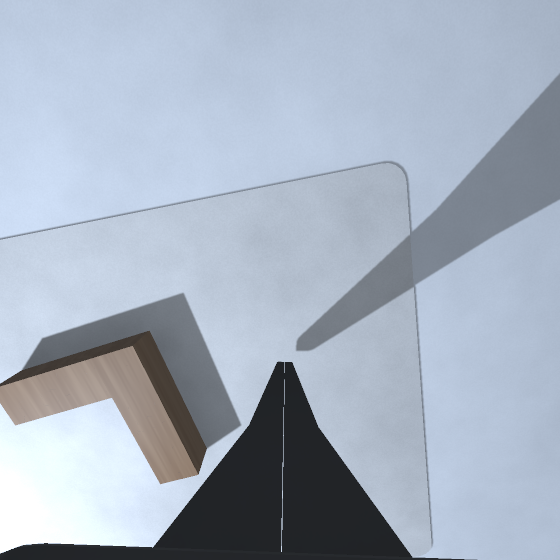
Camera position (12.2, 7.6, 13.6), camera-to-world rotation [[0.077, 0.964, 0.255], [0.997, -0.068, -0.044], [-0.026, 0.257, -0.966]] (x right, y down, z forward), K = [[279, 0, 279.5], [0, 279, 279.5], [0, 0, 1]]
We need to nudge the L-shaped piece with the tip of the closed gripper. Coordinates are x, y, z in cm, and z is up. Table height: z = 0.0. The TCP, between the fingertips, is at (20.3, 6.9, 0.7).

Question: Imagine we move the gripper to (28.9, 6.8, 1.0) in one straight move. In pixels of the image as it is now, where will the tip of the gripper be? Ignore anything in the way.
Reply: (295, 498)

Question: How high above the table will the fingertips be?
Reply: 1.0 cm

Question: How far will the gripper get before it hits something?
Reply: All the way
